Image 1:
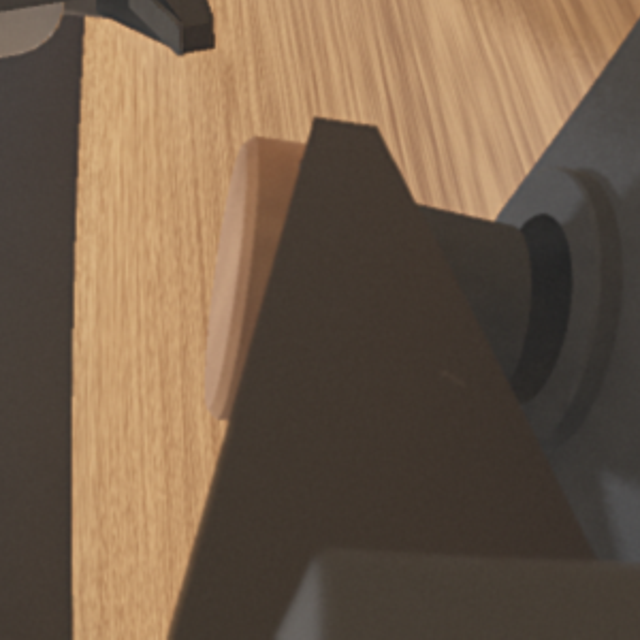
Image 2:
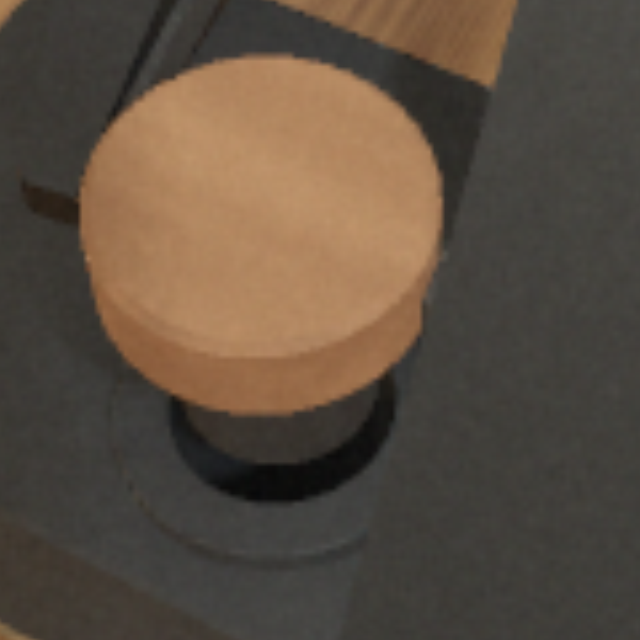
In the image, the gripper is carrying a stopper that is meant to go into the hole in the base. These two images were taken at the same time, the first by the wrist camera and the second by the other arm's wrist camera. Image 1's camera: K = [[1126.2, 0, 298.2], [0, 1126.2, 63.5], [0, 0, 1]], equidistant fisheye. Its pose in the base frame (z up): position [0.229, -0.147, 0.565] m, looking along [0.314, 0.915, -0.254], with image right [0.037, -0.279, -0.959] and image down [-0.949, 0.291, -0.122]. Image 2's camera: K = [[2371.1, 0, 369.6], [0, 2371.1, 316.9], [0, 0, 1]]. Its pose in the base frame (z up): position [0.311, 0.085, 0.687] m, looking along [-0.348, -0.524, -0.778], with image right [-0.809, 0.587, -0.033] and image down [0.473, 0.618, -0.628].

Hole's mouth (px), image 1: (527, 309)
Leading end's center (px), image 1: (500, 309)
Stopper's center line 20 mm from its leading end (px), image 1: (323, 289)
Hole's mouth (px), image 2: (282, 403)
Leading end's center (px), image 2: (278, 375)
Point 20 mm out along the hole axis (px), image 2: (254, 286)
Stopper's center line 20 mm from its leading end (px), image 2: (266, 262)
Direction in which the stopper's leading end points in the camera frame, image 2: [0.02, 0.51, 0.86]
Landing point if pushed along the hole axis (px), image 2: (283, 395)
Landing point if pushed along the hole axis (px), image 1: (529, 313)
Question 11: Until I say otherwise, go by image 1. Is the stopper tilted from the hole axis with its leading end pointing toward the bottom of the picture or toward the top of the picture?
Up
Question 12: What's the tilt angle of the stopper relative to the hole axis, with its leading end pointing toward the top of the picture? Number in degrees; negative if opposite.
3
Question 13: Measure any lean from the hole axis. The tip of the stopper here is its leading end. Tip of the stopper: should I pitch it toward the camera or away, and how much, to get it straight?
Away, 4°
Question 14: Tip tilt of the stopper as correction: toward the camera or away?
As correction, the tip should be tilted 4° away from the camera.
